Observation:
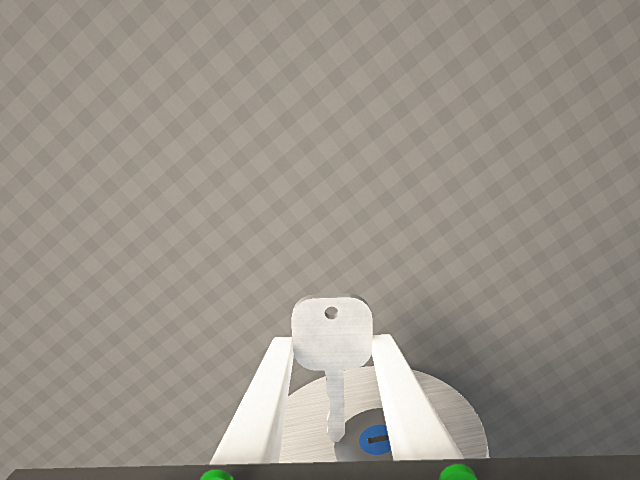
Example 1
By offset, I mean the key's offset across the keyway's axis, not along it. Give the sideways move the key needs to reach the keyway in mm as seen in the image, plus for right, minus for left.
+13 mm
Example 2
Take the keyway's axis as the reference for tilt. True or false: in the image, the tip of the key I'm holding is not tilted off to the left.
False
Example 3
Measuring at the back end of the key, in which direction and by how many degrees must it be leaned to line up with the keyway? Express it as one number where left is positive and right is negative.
+10°
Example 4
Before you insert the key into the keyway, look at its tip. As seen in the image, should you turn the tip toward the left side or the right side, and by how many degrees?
The right side, 10 degrees
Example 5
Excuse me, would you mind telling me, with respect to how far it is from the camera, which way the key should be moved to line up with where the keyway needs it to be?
Nearer the camera
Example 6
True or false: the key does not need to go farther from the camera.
True
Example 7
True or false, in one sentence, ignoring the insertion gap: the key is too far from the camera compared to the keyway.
True, it is too far from the camera.
